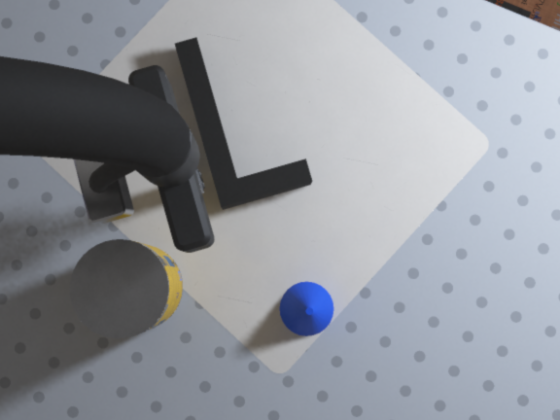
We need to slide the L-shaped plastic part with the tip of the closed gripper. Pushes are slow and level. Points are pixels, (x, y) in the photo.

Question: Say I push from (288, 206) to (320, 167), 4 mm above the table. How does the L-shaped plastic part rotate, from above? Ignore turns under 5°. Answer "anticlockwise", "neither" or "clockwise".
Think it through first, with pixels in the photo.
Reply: In the photo, it goes mostly up.
The center of mass is at (228, 141).
The push's line passes right of the center of mass.
Pushing up, right of the center of mass, turns it counterclockwise.
Answer: anticlockwise
